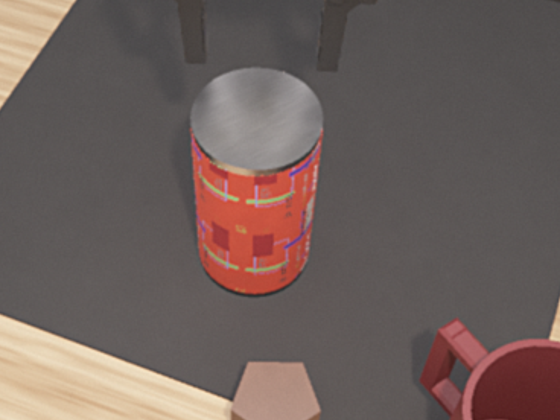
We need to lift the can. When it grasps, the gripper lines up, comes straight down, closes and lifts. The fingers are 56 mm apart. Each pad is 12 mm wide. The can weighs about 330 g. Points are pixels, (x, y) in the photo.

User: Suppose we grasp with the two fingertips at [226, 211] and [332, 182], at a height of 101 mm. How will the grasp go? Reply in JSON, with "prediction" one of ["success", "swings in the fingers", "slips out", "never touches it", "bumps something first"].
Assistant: {"prediction": "slips out"}
